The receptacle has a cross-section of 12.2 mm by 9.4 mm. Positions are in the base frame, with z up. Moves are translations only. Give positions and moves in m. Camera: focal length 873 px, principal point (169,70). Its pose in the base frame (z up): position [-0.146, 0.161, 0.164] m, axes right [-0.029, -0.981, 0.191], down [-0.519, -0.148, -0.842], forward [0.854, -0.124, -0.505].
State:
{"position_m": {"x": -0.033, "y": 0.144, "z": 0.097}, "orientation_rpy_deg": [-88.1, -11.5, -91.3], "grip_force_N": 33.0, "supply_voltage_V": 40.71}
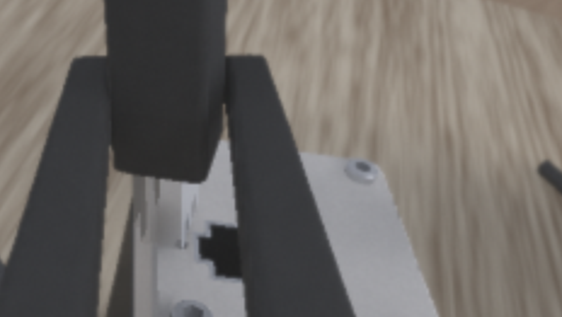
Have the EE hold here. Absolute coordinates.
{"x": -0.033, "y": 0.144, "z": 0.097}
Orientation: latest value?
[-88.1, -11.5, -91.3]
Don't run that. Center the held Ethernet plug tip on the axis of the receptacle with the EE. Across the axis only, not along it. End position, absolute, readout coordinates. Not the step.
{"x": -0.036, "y": 0.133, "z": 0.097}
